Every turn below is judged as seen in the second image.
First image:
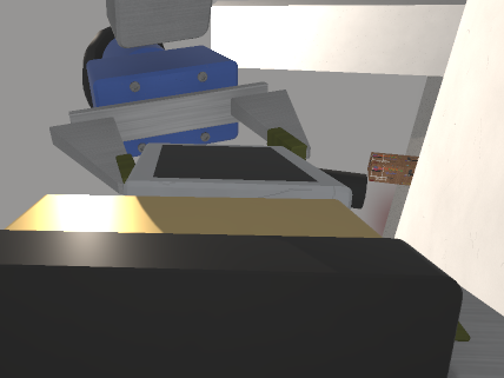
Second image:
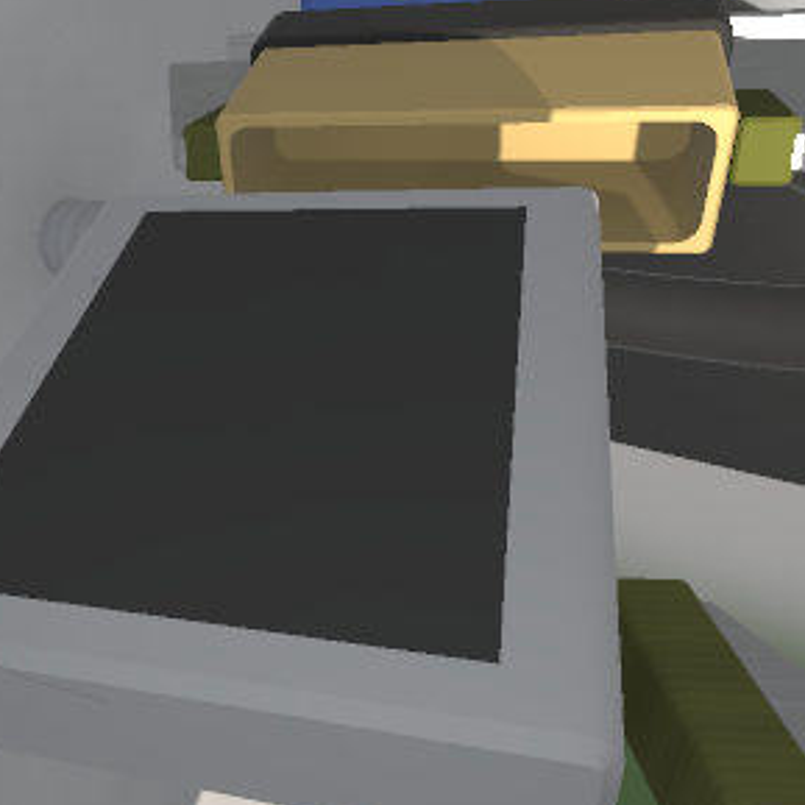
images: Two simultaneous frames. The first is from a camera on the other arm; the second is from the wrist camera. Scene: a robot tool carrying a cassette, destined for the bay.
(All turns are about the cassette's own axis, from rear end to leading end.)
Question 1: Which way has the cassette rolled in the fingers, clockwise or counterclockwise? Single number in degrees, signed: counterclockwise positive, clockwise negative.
9

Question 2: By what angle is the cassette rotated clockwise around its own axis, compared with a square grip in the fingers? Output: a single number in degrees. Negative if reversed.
-9
